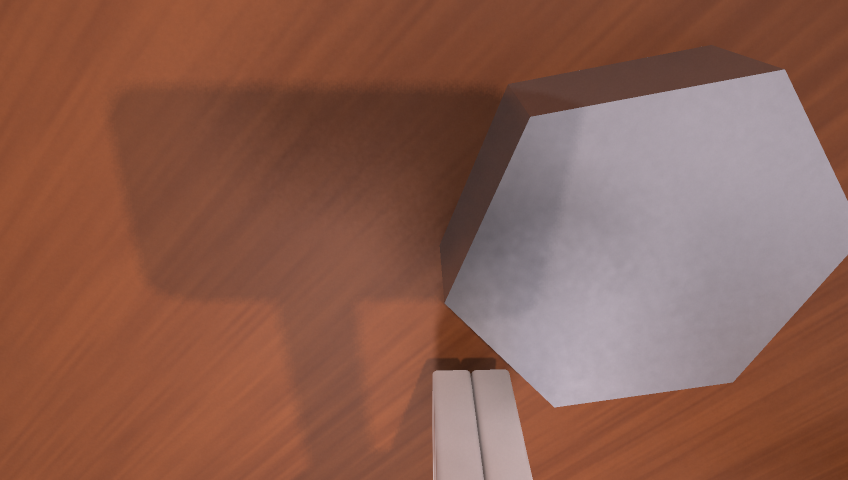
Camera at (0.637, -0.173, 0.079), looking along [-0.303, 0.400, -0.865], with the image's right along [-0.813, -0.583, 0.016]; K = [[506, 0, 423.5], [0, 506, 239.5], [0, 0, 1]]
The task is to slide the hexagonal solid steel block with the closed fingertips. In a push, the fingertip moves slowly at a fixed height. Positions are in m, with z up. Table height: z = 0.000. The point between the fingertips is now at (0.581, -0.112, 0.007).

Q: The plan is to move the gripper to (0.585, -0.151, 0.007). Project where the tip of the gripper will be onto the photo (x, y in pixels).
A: (585, 268)

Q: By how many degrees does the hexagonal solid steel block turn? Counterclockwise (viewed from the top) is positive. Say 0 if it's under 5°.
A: 0
